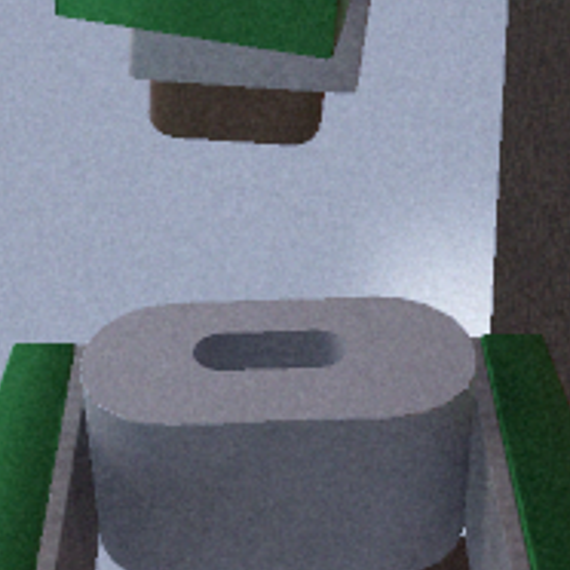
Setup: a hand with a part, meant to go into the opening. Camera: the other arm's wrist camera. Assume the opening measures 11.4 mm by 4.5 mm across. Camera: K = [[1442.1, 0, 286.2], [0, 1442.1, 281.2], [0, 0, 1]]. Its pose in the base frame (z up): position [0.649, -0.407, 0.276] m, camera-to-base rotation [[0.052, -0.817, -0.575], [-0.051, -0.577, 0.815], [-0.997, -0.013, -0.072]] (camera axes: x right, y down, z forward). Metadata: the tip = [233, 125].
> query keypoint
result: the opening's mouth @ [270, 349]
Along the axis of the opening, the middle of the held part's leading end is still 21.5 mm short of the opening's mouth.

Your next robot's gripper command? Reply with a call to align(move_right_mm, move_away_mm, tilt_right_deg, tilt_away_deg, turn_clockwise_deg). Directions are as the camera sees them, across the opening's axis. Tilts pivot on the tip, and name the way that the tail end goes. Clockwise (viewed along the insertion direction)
align(2.0, 4.8, -6, 3, 0)
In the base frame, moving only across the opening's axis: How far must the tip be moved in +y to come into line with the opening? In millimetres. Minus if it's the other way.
4.7
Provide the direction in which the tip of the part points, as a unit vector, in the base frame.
[-1.00, 0.05, 0.05]
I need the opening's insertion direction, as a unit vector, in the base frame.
[-1.00, 0.00, -0.06]
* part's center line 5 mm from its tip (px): [240, 55]
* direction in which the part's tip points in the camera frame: [-0.10, 0.78, 0.61]
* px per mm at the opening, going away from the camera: 8.4
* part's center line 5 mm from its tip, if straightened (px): [231, 53]
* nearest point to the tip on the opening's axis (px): [264, 89]
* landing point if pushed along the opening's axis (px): [243, 392]
